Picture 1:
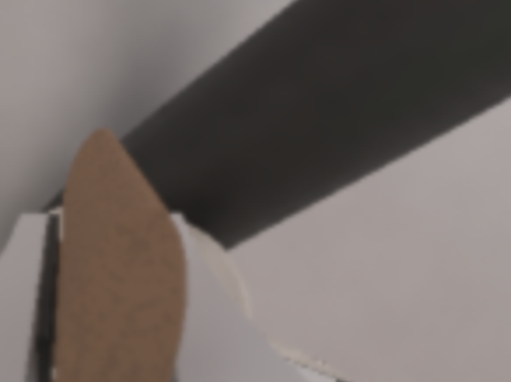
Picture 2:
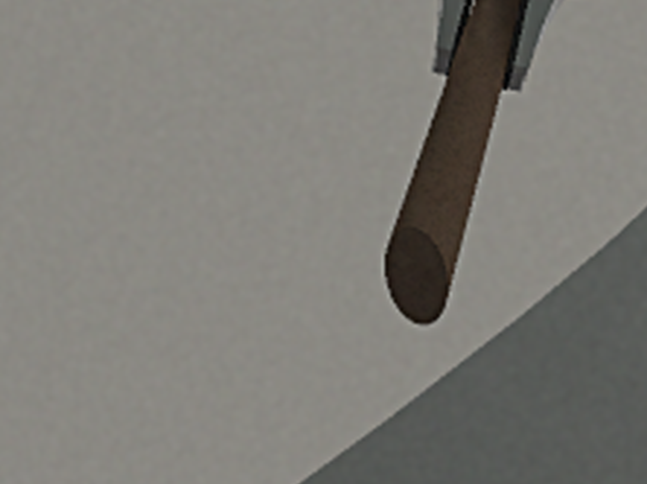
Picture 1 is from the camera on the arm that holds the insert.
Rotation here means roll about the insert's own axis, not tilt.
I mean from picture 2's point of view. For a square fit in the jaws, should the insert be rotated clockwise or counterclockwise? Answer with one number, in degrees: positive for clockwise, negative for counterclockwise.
14
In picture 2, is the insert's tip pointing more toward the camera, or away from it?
Toward
